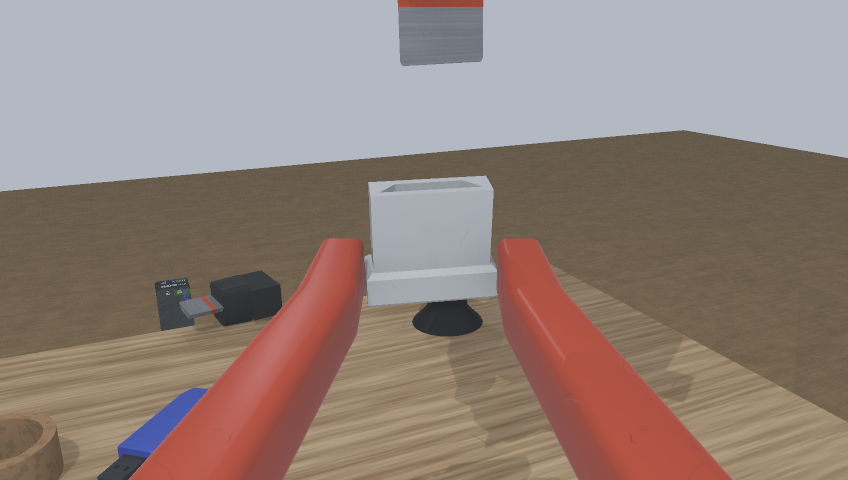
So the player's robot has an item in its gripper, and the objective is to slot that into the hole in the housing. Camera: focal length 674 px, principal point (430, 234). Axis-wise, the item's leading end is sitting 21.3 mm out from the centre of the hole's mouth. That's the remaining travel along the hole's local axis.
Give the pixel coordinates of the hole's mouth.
(430, 185)

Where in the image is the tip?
(438, 63)

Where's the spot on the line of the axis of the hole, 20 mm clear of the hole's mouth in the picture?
(430, 81)

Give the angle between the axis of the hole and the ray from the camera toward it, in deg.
66 degrees

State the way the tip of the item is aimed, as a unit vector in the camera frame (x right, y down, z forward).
[0.02, 0.96, 0.29]

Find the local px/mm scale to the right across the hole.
5.3

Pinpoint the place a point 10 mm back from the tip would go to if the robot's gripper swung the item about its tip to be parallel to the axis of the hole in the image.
(439, 7)

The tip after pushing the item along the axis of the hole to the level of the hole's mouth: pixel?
(437, 170)

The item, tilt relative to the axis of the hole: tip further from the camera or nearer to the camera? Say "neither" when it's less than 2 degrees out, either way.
nearer

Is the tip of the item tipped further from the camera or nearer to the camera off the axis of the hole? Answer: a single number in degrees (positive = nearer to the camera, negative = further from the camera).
11

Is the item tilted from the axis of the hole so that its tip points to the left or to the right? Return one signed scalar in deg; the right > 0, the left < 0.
2

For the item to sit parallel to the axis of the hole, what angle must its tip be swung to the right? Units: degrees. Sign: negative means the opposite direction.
-2

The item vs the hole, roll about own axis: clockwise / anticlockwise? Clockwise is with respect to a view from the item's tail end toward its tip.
anticlockwise

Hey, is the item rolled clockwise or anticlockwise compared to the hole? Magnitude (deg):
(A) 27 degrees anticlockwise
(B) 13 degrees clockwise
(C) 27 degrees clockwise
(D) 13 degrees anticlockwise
A

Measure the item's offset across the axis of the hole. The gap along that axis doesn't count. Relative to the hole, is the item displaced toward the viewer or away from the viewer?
Away from the viewer

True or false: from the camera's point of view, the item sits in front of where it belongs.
False
